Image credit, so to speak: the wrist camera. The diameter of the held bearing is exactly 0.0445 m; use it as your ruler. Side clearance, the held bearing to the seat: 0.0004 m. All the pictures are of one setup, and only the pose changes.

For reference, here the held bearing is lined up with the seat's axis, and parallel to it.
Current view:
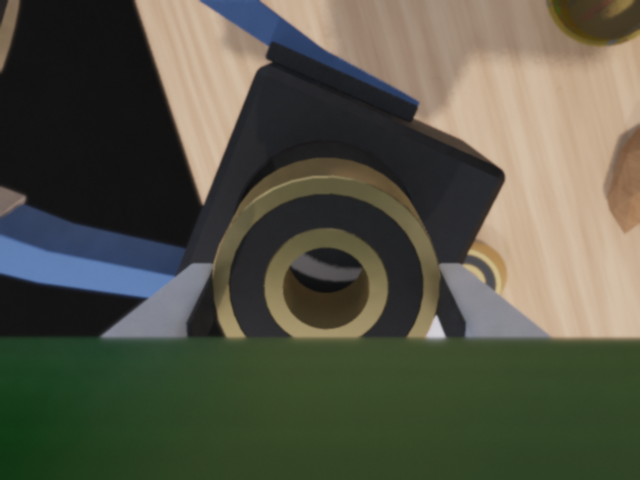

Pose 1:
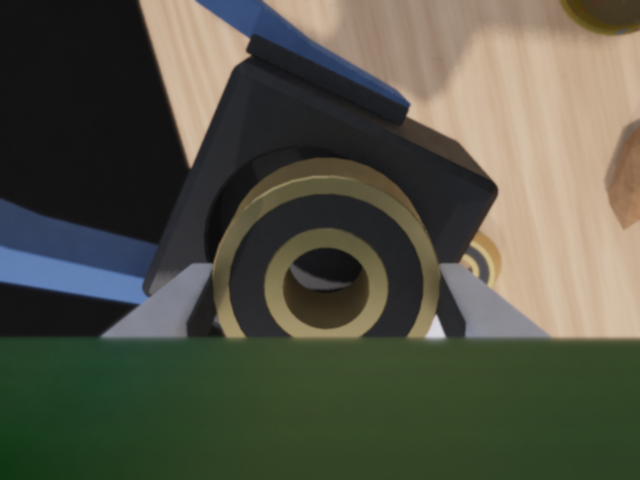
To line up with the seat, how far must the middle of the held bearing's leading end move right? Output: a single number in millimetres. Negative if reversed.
-5.1

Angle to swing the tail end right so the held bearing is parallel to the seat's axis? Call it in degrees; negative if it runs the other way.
0

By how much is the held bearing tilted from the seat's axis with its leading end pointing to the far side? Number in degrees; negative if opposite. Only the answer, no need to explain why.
3
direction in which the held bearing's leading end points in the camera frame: [0.00, -0.29, 0.96]
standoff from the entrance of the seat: 7.6 mm

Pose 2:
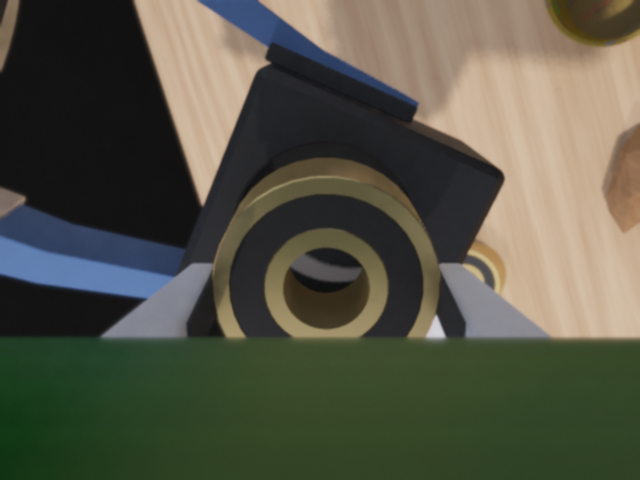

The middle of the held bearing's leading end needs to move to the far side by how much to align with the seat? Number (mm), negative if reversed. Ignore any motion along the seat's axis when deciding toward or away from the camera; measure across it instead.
0.3

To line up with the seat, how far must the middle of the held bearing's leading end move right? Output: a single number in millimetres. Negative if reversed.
0.0

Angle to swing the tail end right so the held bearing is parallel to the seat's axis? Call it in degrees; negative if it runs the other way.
0

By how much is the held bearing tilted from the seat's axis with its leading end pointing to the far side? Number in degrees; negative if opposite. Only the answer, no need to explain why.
0
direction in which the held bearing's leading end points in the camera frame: [0.00, -0.29, 0.96]
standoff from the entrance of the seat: 19.5 mm

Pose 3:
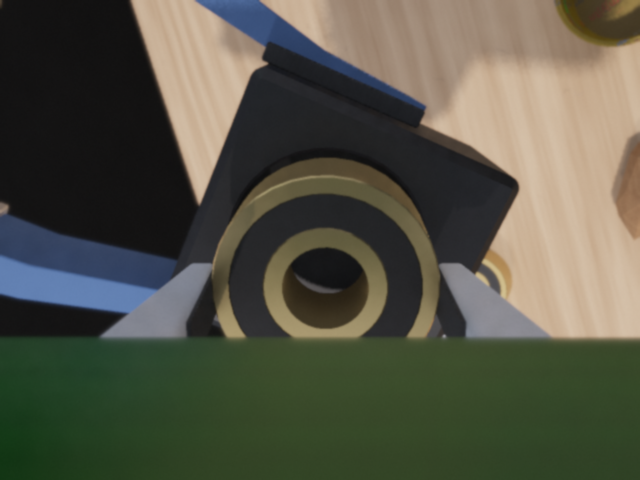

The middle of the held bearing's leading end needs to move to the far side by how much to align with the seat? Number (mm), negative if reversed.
-0.1

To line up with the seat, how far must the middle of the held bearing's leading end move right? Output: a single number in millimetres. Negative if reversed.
-0.2

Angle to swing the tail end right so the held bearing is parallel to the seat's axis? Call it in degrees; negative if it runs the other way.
1

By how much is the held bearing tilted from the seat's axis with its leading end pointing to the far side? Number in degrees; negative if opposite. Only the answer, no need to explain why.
0
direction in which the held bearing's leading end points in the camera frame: [0.03, -0.28, 0.96]
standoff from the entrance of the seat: 6.9 mm

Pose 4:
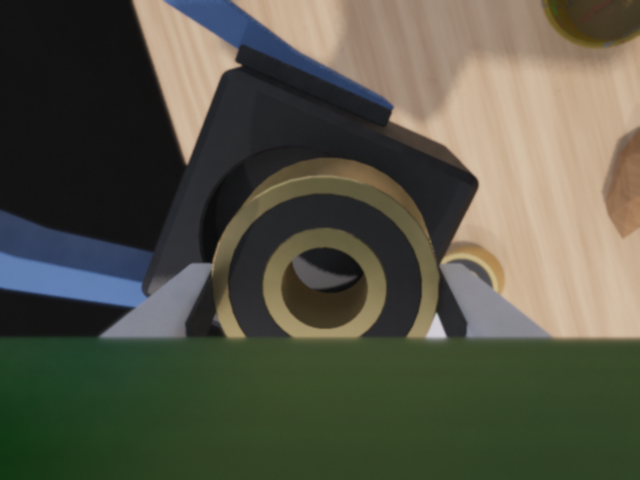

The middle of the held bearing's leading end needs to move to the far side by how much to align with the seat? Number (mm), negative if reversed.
1.7

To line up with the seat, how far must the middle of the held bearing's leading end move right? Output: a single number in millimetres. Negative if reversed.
-8.5

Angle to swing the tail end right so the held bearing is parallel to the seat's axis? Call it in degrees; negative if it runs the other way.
2
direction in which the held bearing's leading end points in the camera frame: [0.06, -0.28, 0.96]
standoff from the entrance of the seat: 14.6 mm

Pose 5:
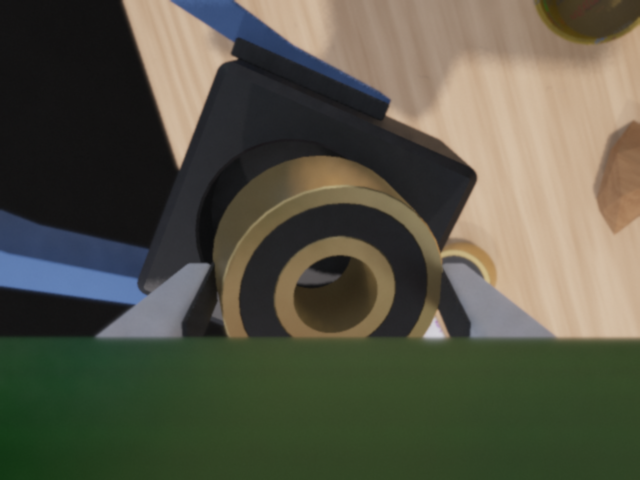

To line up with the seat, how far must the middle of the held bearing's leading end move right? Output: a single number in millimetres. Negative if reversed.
-5.5

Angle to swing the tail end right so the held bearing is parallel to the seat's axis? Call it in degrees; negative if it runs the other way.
-13

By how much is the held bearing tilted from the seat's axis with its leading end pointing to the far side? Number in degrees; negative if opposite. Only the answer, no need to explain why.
-5
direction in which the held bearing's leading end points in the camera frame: [-0.22, -0.38, 0.90]
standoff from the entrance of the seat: 14.4 mm

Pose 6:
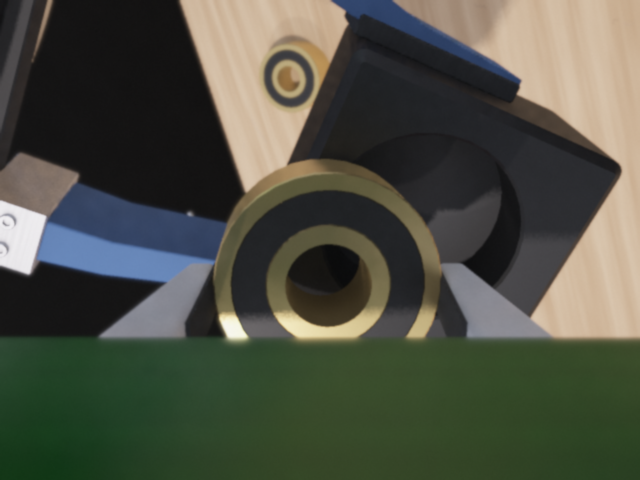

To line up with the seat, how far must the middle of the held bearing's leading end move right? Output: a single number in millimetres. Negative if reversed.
23.1

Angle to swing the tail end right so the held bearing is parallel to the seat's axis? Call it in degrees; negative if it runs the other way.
-6

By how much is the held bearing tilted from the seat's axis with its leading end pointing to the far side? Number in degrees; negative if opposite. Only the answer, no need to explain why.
10
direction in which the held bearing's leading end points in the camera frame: [-0.07, -0.24, 0.97]
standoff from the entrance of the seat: 6.2 mm

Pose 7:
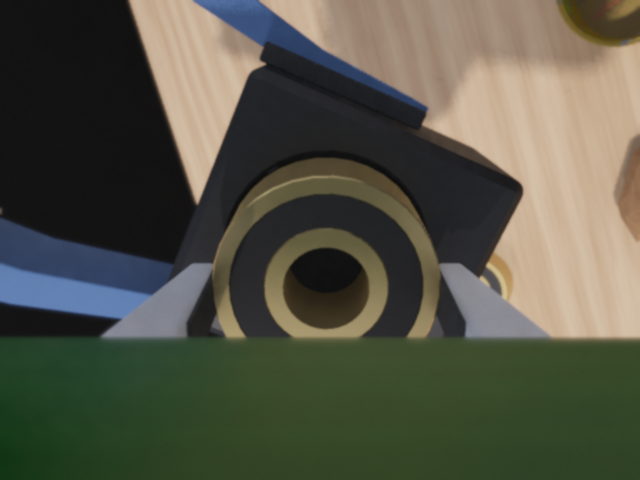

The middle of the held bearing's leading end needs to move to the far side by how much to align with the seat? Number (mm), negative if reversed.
-0.1

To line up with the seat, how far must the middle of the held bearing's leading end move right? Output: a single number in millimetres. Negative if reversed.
0.0

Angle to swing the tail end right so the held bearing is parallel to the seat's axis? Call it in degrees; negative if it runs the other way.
0

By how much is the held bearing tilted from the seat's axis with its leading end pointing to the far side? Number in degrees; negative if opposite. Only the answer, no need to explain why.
0
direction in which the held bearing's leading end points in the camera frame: [0.00, -0.29, 0.96]
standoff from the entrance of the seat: 2.7 mm
